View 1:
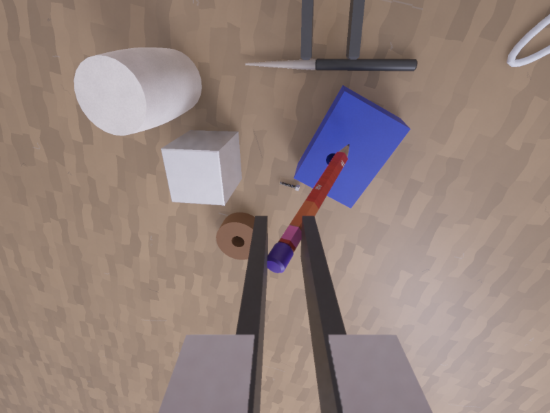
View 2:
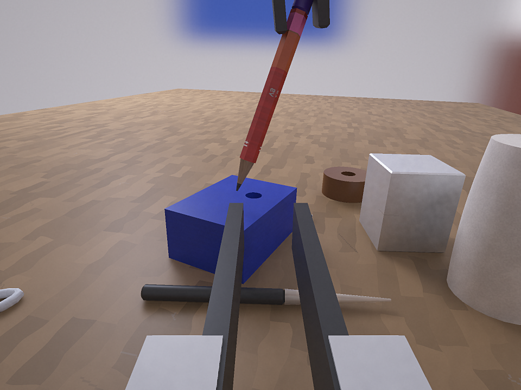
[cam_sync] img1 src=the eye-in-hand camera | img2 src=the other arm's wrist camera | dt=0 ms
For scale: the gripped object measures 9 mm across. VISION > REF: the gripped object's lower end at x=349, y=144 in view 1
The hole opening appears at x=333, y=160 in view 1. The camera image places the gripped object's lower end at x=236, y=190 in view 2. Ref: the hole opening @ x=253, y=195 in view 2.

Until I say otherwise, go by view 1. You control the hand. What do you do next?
Swing the gripped object's rear end 20° to the right and 9° nearer to the camera, pivoting on its leading end. Move the gripped object 11 mm to the left and 12 mm further from the camera. Then slide it straight in.
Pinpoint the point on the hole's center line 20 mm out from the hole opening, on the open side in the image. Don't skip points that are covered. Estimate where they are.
x=333, y=171
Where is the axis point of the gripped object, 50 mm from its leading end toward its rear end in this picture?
x=321, y=189
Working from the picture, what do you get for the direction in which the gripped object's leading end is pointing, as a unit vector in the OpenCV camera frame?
[0.45, -0.61, 0.66]
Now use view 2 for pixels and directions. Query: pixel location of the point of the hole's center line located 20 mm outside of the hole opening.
x=254, y=162
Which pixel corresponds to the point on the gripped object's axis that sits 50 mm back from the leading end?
x=268, y=100
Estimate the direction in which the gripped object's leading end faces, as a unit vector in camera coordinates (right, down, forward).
[-0.34, 0.93, 0.15]
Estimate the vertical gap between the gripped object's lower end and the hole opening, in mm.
8 mm
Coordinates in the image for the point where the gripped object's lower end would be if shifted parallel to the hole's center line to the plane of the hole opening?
x=236, y=204
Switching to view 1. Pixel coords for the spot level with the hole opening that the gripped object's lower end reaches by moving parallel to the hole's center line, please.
x=348, y=140
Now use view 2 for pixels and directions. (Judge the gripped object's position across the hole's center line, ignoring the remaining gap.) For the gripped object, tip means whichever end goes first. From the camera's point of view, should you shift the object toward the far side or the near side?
The far side
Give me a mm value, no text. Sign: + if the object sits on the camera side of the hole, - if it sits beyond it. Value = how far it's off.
13
